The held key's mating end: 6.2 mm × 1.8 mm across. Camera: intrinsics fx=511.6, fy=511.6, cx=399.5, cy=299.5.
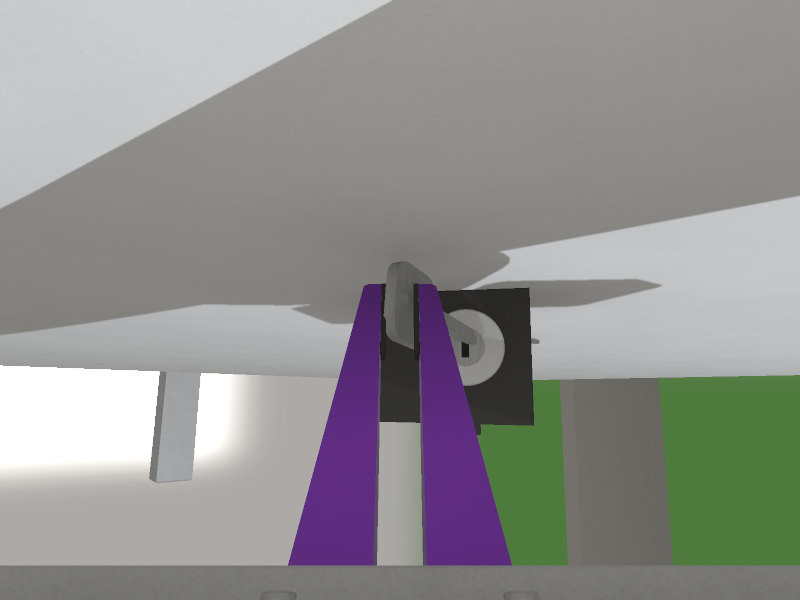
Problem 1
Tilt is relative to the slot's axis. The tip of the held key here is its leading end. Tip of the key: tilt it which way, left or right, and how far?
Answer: 17° to the left
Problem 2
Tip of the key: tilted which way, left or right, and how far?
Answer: 17° to the right
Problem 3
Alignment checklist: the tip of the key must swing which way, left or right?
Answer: left
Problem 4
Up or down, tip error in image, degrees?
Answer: Down 7°
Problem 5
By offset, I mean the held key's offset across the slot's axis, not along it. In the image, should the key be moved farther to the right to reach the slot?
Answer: No
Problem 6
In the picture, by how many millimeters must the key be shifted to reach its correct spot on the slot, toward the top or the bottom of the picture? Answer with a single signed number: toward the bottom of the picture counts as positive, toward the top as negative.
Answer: +1.2 mm
